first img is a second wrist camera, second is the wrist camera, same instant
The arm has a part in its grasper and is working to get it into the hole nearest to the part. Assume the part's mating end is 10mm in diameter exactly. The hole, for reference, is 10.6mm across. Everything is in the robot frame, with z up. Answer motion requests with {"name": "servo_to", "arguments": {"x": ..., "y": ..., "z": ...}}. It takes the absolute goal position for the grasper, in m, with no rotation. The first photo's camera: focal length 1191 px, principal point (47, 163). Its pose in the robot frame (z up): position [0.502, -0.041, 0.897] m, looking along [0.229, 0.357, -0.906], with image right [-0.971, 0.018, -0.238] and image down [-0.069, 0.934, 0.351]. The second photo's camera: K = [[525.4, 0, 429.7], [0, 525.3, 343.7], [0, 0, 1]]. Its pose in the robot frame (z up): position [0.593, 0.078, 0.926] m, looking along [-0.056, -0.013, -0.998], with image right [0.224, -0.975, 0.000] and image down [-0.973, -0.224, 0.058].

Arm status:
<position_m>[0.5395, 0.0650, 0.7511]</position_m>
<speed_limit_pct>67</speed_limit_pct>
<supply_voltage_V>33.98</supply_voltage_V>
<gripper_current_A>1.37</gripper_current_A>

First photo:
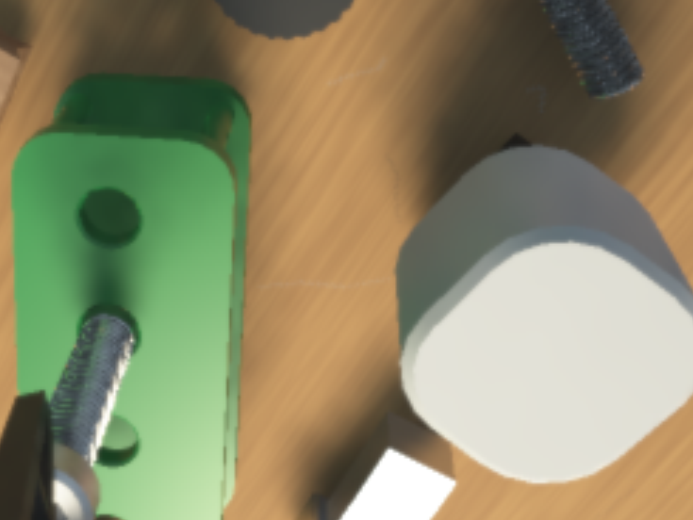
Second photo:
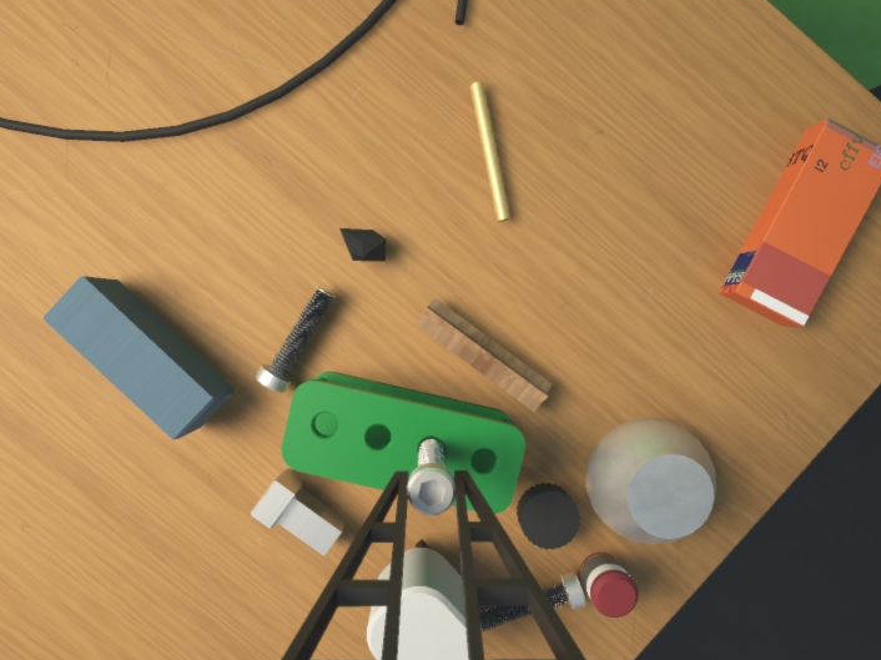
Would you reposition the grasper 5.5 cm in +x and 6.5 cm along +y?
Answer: {"name": "servo_to", "arguments": {"x": 0.5945, "y": 0.1300, "z": 0.7511}}
